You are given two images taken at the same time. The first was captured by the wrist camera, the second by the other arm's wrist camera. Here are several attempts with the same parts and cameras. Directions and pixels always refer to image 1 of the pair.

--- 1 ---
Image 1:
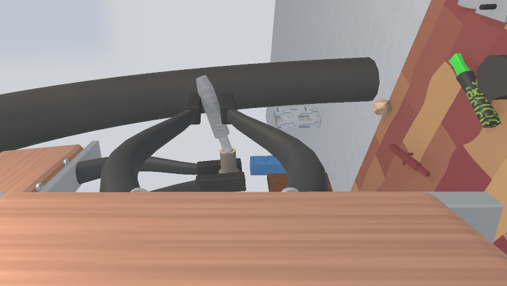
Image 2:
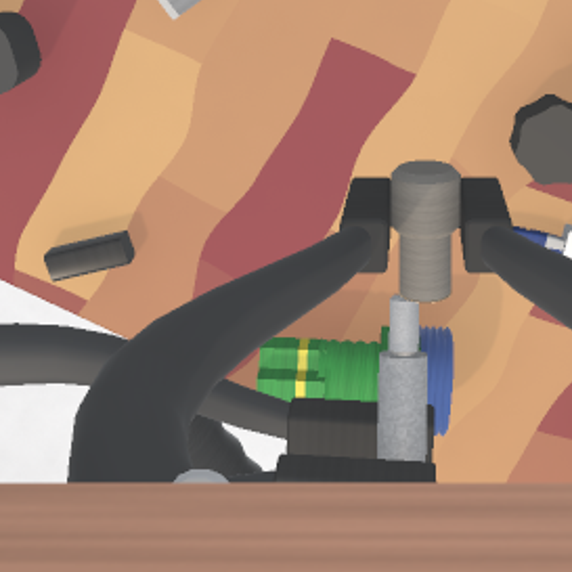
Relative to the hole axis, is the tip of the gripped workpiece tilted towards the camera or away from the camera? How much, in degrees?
1.8° away
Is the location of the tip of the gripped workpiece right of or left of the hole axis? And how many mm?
0.4 mm right
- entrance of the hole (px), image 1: (227,150)

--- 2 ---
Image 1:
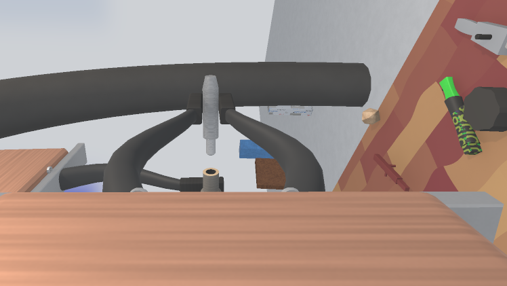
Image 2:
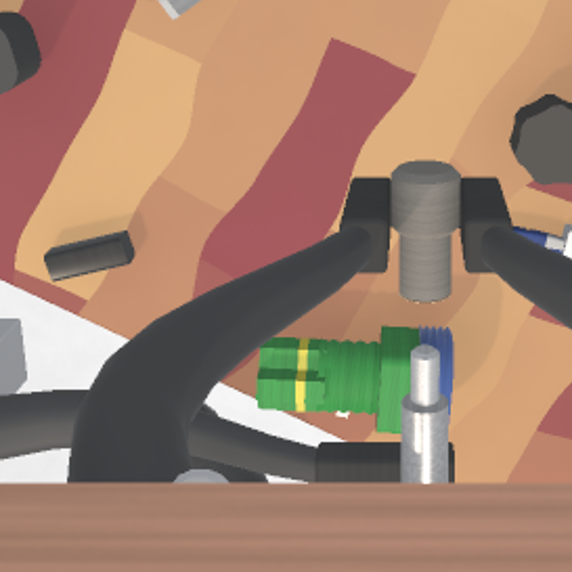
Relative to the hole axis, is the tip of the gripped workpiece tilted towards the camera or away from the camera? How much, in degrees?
0.0°
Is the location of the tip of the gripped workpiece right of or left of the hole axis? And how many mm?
0.0 mm
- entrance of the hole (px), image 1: (210,171)

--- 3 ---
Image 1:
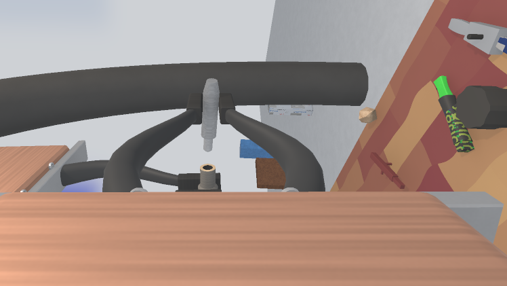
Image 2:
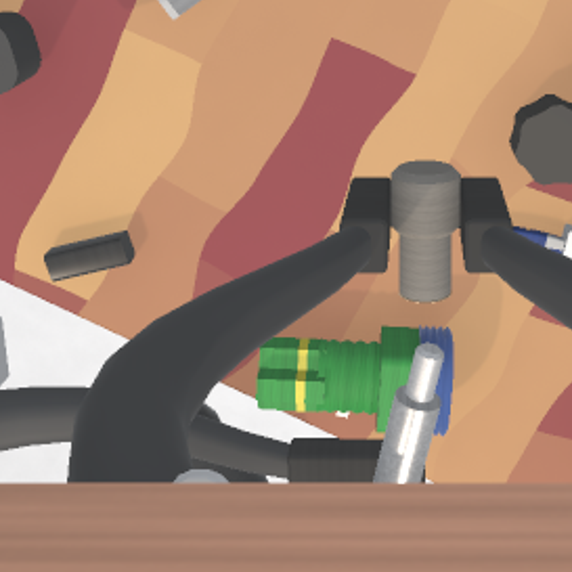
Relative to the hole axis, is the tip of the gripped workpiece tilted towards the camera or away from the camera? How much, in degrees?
12.8° away
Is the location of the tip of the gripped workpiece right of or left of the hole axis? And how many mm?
0.0 mm
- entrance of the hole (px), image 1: (207,167)

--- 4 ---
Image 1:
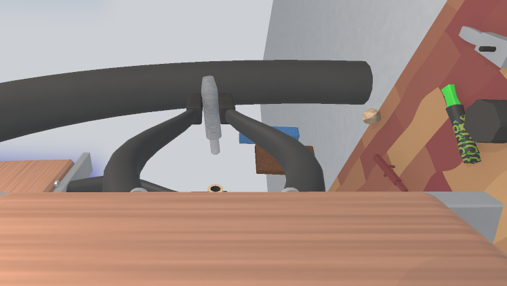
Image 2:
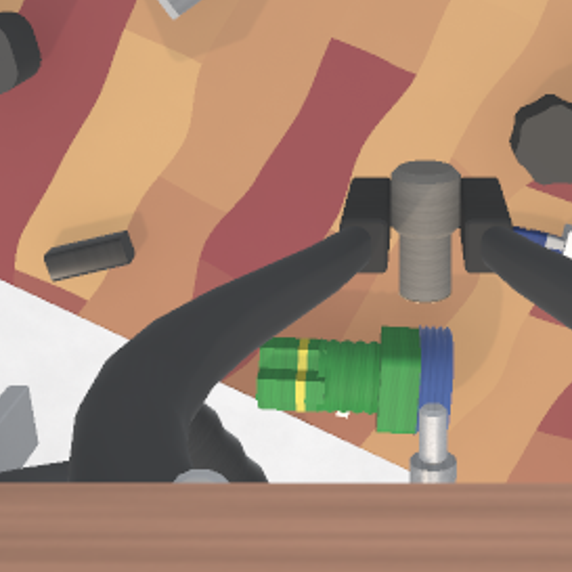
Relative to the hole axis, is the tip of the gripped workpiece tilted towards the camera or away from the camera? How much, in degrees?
0.2° away
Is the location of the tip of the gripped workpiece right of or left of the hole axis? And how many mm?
0.0 mm
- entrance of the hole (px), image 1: (215,188)
